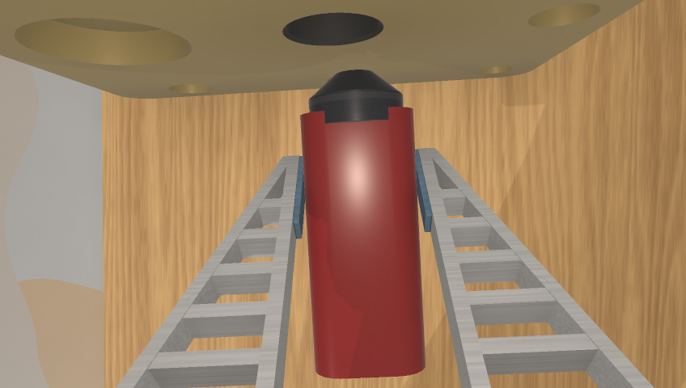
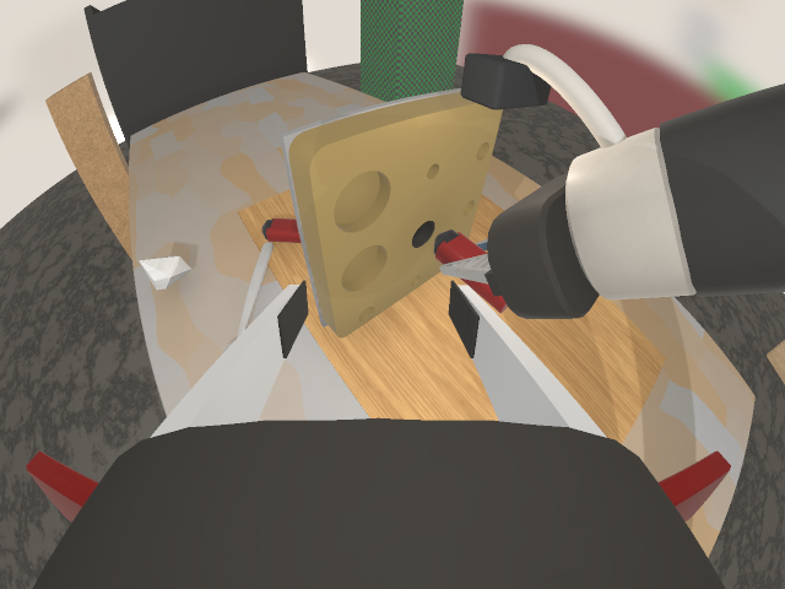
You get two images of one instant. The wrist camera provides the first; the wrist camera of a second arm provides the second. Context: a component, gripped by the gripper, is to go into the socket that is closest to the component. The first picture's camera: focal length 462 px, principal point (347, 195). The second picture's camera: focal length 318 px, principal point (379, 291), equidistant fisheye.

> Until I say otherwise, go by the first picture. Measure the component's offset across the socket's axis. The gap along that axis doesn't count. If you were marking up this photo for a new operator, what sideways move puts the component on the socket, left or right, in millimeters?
Left, 5 mm
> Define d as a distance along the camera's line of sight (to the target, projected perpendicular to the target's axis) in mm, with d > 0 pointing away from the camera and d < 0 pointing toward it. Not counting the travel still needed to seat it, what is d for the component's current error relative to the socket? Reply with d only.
-2
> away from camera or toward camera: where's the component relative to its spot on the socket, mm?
toward camera, 2 mm
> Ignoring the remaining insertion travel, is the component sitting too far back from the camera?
No.
